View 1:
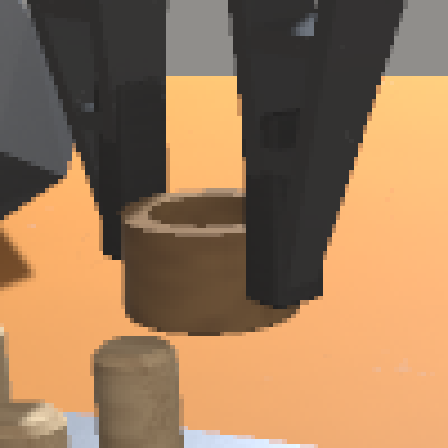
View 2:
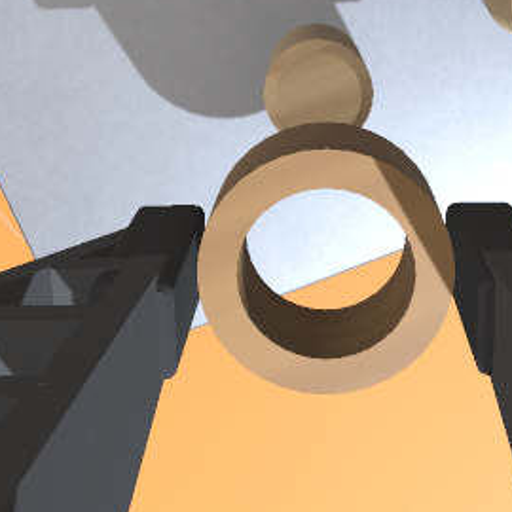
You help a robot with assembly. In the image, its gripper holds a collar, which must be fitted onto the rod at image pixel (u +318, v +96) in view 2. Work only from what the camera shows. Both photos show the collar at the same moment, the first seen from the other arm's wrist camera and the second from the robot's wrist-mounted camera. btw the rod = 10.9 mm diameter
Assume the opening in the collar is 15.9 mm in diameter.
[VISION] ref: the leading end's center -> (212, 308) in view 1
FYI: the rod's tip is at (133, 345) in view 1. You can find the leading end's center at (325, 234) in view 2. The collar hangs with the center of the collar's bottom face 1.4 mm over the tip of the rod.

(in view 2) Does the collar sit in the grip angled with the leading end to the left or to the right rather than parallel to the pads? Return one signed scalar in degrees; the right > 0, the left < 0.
0

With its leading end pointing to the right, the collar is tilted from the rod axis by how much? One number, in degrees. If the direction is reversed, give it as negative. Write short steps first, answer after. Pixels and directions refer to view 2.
Leading end at (325, 234)
10 mm back along its center line: (326, 265)
If it were straight, that would be at (328, 263)
The difference has a component of 1.9 px to the left
At about 10.99 px/mm, that's 1.9 / 10.99 = 0.2 mm
Its tail end leans asin(0.2 / 10) = 1° that way, so its leading end points to the right
Answer: 1

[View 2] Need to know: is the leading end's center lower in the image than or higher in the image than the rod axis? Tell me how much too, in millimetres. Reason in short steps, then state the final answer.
Leading end at (325, 234), rod at (318, 96)
Gap along the axis ≈ 1.4 mm
Pushed straight on, it lands at (325, 230)
Its miss has a component of 134.8 px toward the bottom of the picture
Scale that way ≈ 9.87 px/mm
Offset = 134.8 / 9.87 = 13.7 mm
Answer: 13.7 mm lower
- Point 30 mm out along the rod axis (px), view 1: (116, 111)
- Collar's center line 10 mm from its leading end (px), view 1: (210, 233)
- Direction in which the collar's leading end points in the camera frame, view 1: [0.06, 0.94, 0.34]
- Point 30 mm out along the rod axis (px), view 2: (324, 156)
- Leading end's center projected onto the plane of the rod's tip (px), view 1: (213, 318)
